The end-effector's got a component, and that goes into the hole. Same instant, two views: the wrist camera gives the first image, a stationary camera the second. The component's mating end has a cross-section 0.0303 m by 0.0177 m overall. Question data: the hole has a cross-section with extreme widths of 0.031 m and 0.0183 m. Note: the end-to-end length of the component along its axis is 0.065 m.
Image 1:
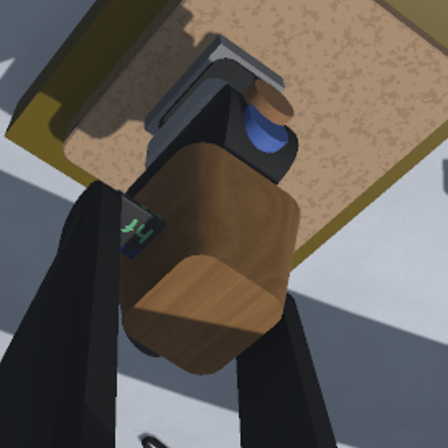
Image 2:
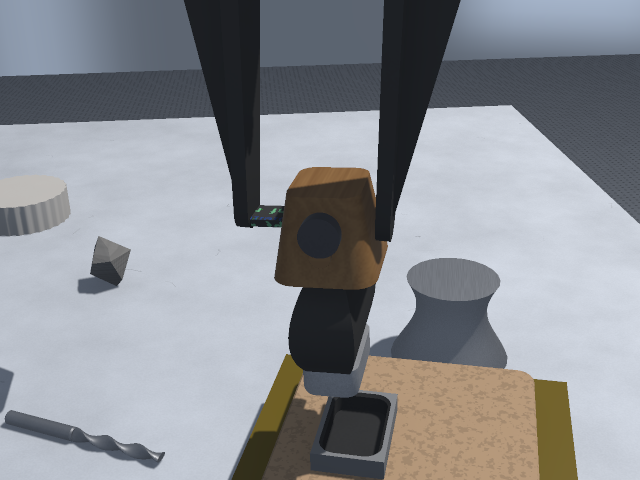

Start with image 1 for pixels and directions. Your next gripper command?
Shift the component 3.2 mm right and 5.8 mm to the far side. Then guide it straight in.
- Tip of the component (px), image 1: (202, 127)
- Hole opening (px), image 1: (212, 109)
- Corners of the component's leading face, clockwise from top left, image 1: (211, 72), (262, 108), (193, 179), (144, 146)
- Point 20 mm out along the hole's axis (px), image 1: (215, 149)
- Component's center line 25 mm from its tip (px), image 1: (201, 184)
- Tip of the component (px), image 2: (338, 370)
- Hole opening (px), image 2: (356, 422)
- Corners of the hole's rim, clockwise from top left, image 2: (337, 391), (389, 397), (377, 456), (319, 449)
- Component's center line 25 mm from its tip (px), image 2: (335, 303)
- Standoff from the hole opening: 18.1 mm
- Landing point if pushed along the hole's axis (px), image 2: (338, 415)
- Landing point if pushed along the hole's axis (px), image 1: (200, 93)
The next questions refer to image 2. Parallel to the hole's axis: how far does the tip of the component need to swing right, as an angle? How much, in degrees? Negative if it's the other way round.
-2
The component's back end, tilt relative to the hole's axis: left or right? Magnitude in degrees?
2° left
